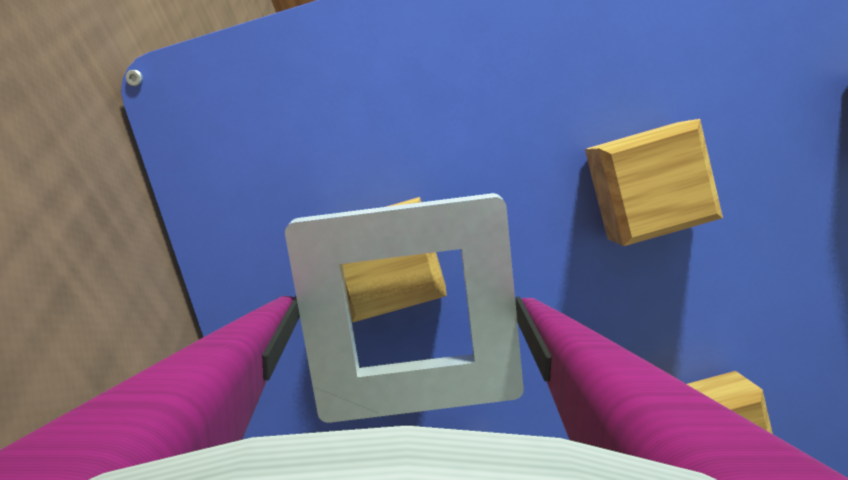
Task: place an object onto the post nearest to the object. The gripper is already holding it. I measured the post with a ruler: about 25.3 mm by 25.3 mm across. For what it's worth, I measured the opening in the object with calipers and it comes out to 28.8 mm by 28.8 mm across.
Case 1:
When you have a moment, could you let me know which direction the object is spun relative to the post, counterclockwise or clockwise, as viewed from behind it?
Clockwise
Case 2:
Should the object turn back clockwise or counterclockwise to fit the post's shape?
counterclockwise
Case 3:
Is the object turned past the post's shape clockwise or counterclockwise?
clockwise
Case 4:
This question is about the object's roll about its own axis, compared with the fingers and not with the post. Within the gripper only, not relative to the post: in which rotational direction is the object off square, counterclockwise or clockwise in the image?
Counterclockwise
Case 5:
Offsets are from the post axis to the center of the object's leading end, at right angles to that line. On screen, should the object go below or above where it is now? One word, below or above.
above
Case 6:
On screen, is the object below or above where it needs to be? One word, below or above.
below
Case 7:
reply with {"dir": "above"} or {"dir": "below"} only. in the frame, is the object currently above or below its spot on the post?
{"dir": "below"}
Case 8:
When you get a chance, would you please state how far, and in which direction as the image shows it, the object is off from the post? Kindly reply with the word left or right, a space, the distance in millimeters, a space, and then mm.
right 6.2 mm
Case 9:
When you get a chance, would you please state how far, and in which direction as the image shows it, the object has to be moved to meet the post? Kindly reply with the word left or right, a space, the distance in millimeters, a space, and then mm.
left 6.2 mm
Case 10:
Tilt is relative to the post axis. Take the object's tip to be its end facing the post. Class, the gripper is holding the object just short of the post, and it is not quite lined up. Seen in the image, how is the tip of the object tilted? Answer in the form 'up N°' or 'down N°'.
up 6°
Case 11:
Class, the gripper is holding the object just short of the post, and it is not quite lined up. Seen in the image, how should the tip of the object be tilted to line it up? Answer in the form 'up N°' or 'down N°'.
down 6°
